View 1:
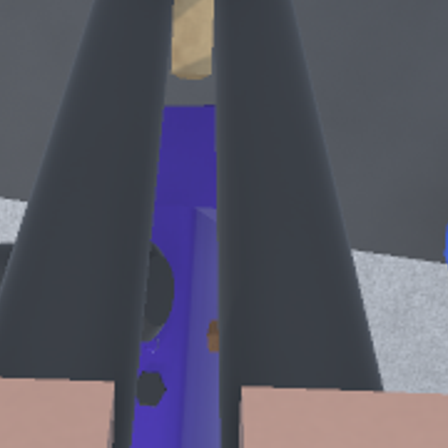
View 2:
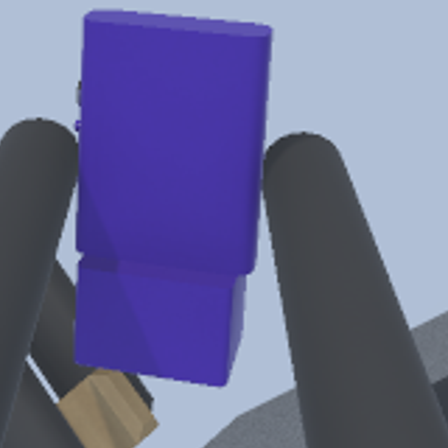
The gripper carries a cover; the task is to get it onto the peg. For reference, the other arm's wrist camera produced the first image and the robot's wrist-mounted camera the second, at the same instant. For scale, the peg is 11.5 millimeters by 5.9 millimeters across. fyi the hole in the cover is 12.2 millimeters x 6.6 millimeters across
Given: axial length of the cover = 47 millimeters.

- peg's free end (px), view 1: x=191, y=67
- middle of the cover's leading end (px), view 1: x=197, y=124
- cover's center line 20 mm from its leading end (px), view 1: x=188, y=266
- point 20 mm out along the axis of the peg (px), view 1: x=186, y=188
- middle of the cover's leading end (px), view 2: x=160, y=348
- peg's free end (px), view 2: x=130, y=395
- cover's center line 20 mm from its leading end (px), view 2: x=167, y=213
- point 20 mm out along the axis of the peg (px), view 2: x=220, y=321
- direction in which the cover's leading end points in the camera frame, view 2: [-0.05, 0.98, 0.20]
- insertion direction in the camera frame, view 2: [-0.62, 0.65, 0.44]
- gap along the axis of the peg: 8 mm
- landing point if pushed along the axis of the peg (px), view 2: x=125, y=377
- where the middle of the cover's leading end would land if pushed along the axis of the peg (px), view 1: x=200, y=74
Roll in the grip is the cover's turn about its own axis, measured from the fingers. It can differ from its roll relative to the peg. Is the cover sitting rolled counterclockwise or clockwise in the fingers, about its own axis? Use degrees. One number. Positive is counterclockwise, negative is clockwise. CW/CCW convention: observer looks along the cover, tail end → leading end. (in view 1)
-11.2
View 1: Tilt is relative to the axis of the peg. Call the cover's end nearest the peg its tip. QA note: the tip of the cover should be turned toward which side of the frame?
Left
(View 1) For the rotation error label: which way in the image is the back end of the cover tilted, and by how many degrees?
Left, 1.6°
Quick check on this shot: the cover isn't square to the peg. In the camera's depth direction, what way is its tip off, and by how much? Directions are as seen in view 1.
Away from the camera, 40.6°
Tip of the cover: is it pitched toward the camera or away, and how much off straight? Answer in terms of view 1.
Away, 40.6°
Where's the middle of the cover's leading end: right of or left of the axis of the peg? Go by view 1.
right
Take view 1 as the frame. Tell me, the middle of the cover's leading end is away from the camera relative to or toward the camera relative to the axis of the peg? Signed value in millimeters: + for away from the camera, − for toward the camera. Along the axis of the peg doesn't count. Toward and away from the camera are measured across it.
-2
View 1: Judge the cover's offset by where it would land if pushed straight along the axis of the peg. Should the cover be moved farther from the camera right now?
Yes
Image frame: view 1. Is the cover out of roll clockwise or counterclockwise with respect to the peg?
counterclockwise
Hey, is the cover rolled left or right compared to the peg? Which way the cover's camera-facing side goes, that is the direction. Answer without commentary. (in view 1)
left
